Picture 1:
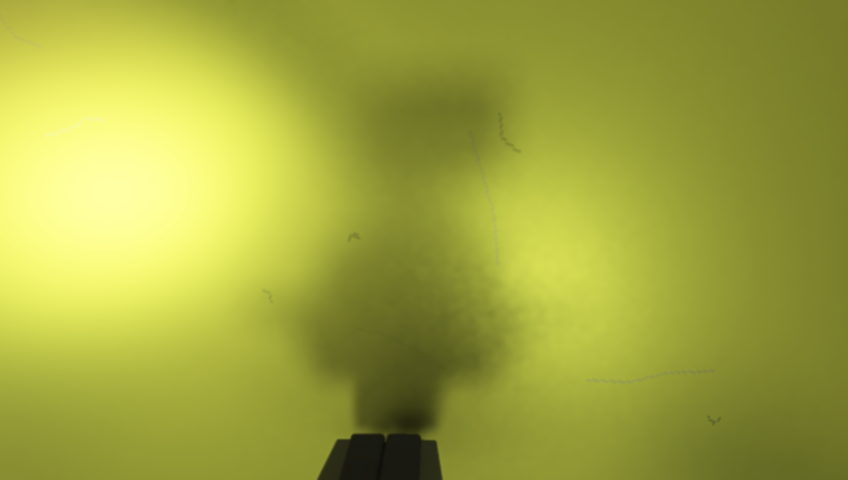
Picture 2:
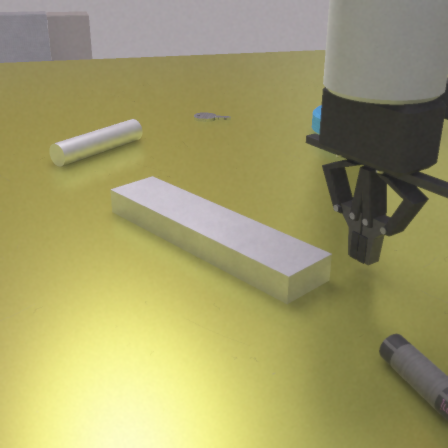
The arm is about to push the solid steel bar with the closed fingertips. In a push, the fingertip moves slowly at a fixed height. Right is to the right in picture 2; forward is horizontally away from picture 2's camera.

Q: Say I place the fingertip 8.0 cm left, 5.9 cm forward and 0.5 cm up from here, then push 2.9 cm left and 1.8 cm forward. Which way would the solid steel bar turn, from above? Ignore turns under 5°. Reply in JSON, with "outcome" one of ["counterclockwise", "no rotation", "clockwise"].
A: {"outcome": "no rotation"}
